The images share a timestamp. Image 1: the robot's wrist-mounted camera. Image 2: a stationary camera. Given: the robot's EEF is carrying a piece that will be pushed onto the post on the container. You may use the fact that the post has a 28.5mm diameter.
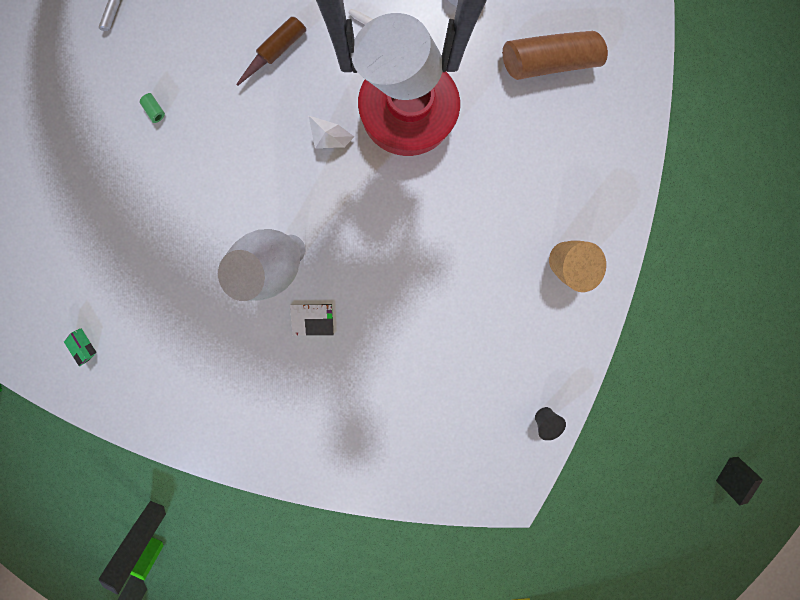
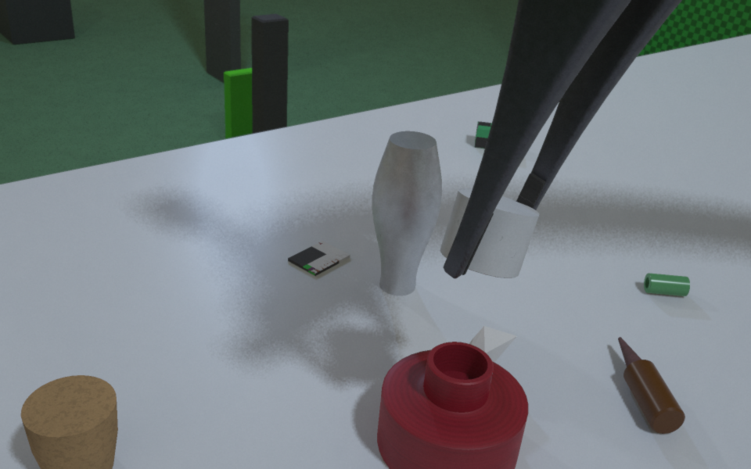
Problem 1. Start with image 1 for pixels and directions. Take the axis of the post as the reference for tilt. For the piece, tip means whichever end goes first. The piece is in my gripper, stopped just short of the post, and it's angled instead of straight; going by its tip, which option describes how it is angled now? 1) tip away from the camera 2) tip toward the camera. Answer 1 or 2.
1
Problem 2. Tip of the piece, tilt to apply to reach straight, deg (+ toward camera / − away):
3°
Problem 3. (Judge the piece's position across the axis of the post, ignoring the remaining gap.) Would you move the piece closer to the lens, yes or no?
No
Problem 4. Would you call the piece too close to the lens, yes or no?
Yes
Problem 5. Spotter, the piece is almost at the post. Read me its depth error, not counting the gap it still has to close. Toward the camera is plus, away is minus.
+1.5 mm
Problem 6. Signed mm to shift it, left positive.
-3.4 mm
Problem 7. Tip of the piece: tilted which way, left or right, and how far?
18° to the right
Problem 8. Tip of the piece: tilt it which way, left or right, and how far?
18° to the left
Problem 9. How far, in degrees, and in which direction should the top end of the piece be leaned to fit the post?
18° to the right
